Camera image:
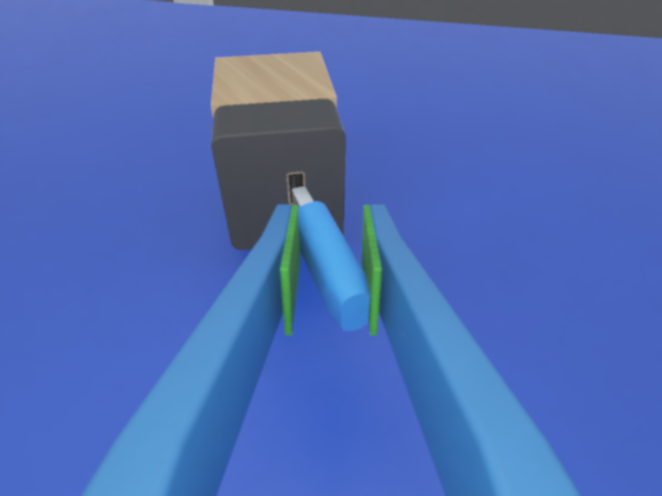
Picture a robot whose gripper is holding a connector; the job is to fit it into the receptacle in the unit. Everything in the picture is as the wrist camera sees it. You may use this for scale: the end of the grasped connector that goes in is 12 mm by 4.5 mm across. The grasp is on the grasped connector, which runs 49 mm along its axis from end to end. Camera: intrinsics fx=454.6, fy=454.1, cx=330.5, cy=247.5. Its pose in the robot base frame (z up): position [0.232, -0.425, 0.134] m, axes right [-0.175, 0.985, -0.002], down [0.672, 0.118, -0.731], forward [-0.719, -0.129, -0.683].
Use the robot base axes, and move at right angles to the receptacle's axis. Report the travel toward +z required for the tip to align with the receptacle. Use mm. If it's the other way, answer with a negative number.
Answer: -6
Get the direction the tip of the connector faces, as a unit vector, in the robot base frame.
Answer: [-0.87, -0.49, -0.03]
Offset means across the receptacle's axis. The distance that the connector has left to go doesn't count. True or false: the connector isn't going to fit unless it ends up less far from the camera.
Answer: False
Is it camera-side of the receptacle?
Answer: Yes.
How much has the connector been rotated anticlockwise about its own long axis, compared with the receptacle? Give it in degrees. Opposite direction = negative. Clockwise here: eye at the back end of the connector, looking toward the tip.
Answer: 0.0
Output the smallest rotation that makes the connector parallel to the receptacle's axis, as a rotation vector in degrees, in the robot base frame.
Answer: [-1, 2, -11]
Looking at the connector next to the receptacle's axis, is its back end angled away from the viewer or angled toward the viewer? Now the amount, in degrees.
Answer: toward, 0.8°
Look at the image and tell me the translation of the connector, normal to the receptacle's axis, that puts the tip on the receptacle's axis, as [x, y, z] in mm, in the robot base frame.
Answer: [-0.1, 0.3, -5.6]
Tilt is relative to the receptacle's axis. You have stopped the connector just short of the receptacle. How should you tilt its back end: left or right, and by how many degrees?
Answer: Left, 11.0°
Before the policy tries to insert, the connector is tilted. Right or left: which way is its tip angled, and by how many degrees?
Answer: Left, 11.0 degrees
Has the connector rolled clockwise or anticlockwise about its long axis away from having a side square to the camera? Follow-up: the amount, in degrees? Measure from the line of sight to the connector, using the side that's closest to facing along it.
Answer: clockwise, 18.9°
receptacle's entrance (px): (296, 188)
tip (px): (299, 202)
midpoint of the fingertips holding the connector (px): (331, 234)
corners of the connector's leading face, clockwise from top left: (291, 188), (305, 185), (306, 216), (293, 219)
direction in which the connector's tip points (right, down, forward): [-0.33, -0.62, 0.71]
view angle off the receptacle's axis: 35.6°
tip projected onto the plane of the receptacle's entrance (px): (294, 175)
